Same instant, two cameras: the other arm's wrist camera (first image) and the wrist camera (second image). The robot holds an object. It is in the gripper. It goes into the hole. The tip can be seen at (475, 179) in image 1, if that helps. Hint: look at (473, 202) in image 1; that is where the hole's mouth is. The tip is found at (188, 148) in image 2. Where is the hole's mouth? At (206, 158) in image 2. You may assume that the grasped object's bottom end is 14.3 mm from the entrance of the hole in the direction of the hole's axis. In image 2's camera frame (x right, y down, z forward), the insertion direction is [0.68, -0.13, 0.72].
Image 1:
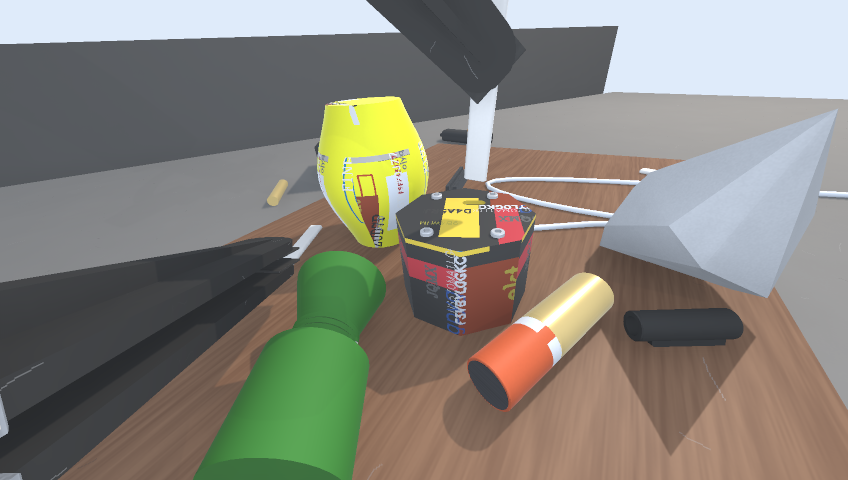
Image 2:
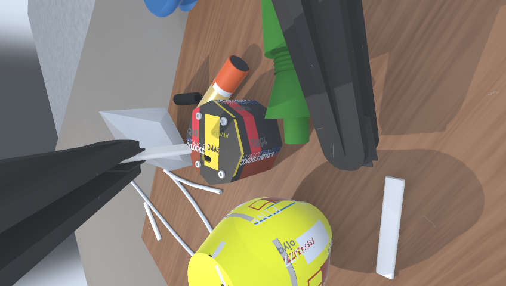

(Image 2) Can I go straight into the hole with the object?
No. Swing the object's back end 4 degrees to the near side, pivoting on its tip. Roll it 18 degrees counterclockwise, as seen from its back end. Shift the object 8.8 mm toward the bottom of the picture and 3.0 mm to the far side. Then guide it straight in.
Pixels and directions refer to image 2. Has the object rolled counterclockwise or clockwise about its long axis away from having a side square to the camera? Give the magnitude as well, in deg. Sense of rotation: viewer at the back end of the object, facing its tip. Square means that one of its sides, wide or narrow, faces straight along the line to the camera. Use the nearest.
Can't tell exactly from this view: somewhere between 60 degrees clockwise and 29 degrees clockwise. A closer look or another angle would help.
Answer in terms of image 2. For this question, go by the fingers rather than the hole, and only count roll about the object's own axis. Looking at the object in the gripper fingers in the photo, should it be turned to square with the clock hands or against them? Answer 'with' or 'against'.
against
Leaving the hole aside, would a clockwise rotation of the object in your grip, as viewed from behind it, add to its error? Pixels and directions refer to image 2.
Yes
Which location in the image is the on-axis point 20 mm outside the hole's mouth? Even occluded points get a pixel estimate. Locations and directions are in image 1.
(475, 158)
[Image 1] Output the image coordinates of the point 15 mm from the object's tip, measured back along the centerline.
(478, 140)
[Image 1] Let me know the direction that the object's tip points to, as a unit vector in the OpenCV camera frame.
[0.00, 0.85, 0.53]
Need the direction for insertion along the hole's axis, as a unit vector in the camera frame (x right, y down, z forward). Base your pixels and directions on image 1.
[0.07, 0.85, 0.52]
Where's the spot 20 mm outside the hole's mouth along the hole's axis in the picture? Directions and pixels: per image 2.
(180, 163)
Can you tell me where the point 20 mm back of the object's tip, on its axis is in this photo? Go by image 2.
(157, 152)
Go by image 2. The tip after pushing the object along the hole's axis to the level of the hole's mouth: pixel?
(206, 145)
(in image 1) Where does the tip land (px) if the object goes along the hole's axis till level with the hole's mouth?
(474, 211)
